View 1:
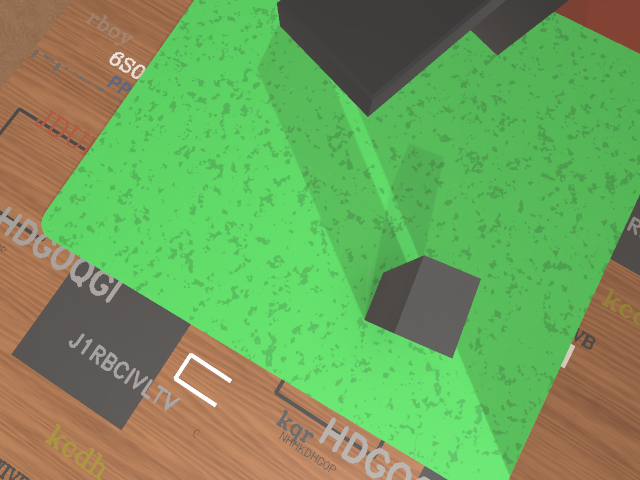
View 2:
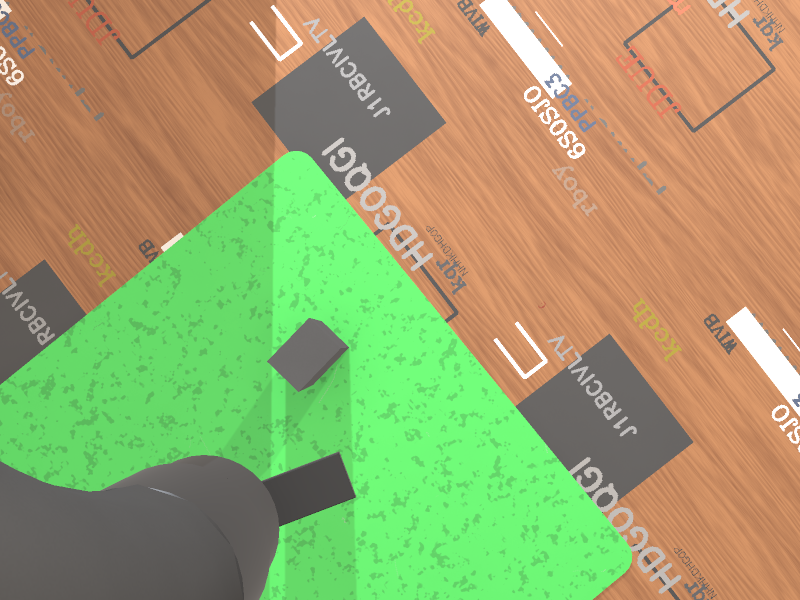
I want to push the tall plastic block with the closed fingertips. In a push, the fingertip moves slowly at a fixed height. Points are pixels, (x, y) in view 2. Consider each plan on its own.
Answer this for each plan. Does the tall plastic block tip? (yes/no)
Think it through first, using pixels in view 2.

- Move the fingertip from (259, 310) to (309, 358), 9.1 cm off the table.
Center of mass: (311, 353)
The push is 9.1 cm up, and the edge of the base is 1.2 cm past the center of mass.
Tipping takes table friction over about 0.1, and most tables have more.
Answer: yes

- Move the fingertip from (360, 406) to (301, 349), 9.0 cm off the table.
Center of mass: (311, 353)
The push is 9.0 cm up, and the edge of the base is 1.2 cm past the center of mass.
Tipping takes table friction over about 0.1, and most tables have more.
Answer: yes
